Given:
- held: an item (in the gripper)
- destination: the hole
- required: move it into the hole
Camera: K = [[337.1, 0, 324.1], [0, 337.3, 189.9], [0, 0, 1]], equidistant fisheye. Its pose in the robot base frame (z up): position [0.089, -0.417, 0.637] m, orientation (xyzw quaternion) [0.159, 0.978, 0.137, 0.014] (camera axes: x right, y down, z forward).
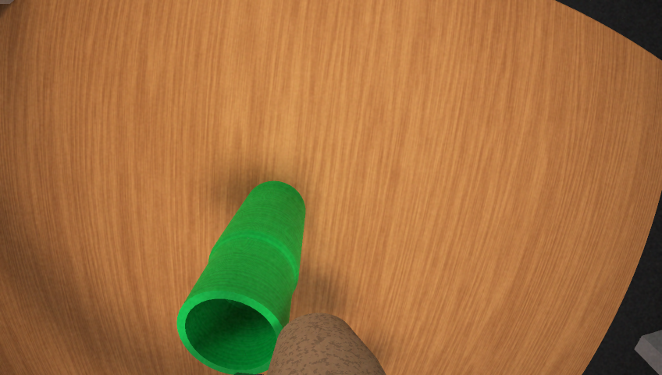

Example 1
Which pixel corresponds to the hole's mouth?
[229, 337]

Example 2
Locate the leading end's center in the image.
[315, 345]

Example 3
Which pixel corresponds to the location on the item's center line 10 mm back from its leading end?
[320, 365]

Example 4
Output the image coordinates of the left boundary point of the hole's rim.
[185, 326]

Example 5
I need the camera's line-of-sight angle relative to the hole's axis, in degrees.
43

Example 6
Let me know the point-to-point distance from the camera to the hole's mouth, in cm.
11.5 cm

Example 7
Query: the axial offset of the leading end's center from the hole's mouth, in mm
4

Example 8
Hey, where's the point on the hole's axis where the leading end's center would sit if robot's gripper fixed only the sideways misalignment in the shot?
[227, 345]

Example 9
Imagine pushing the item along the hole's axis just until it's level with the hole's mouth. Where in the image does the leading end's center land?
[315, 337]

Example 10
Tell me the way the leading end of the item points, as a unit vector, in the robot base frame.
[0.15, 0.06, -0.99]

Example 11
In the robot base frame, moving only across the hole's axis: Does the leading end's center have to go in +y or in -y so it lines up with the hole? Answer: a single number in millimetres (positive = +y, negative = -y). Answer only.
-8

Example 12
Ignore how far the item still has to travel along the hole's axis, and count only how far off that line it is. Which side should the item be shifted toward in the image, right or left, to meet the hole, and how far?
Left, 27 mm

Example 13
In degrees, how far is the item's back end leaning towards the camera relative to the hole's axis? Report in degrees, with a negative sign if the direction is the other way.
7

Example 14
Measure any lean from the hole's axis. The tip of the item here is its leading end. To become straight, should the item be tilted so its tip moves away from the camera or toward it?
It should be tilted so its tip moves toward the camera.

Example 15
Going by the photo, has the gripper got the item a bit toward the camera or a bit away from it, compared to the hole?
A bit toward the camera, 7 mm.

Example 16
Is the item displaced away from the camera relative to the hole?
No

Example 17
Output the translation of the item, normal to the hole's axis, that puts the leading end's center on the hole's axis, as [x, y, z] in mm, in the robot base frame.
[27.2, -7.8, 0.0]

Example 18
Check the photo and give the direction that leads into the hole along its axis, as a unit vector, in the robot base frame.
[0.00, 0.00, -1.00]
